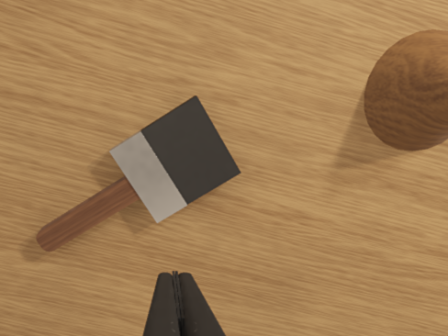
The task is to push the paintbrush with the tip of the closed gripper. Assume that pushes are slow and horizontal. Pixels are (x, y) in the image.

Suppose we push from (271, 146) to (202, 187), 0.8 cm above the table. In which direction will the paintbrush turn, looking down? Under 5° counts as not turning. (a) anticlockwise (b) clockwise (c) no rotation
b
